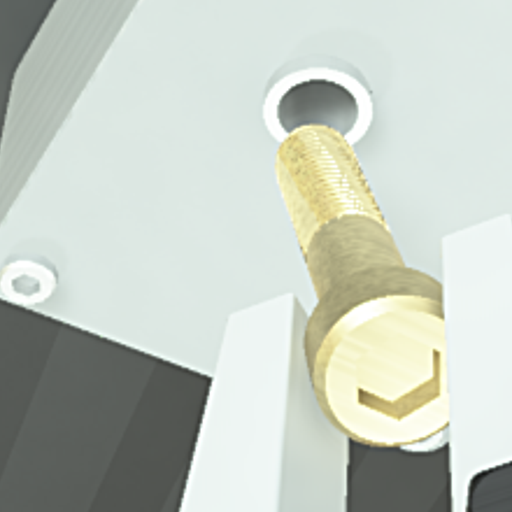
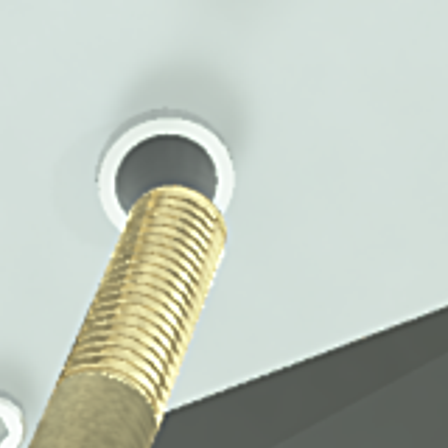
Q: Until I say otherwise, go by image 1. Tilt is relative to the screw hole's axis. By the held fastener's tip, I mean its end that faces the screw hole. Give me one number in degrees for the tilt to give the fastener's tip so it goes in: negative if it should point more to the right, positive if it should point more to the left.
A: -7°

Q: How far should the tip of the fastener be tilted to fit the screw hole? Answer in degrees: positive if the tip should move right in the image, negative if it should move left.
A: +7°

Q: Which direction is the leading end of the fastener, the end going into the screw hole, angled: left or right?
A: left

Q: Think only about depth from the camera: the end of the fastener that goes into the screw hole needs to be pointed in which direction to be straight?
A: Toward the camera
